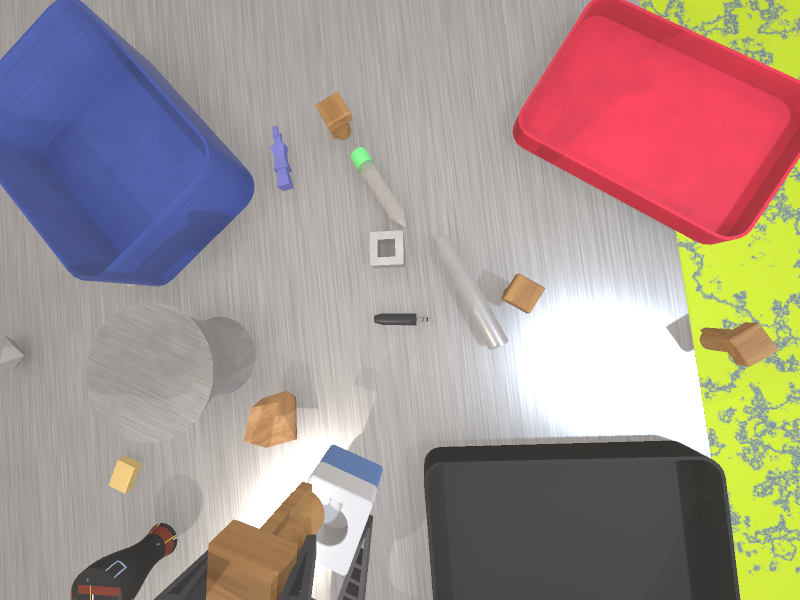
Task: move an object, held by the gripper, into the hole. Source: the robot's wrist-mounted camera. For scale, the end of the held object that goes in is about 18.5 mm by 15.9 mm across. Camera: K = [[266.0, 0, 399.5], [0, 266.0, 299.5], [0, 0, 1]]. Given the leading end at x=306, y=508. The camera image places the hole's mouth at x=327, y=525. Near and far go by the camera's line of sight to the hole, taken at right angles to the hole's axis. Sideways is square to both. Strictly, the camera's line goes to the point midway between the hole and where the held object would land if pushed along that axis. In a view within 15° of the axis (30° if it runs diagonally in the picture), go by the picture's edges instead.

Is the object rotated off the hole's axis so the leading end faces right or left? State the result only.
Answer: right

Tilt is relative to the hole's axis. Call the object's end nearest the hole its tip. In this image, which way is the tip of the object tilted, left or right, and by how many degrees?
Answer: Right, 6 degrees

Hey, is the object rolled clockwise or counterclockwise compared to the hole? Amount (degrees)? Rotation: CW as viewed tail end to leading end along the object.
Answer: counterclockwise, 15 degrees

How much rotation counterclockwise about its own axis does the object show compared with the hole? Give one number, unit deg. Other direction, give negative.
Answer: 15

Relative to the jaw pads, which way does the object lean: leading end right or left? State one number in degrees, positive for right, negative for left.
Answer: 14

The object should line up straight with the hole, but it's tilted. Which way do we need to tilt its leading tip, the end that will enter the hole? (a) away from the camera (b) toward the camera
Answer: a

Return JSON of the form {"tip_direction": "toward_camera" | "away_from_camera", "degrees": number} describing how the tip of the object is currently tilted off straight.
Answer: {"tip_direction": "toward_camera", "degrees": 6}

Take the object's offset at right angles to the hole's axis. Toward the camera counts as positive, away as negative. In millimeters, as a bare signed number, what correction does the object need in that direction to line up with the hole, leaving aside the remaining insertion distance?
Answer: -13.5
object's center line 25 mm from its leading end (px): x=252, y=580
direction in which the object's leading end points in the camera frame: [0.26, -0.04, 0.96]
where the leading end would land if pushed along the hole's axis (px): x=320, y=484
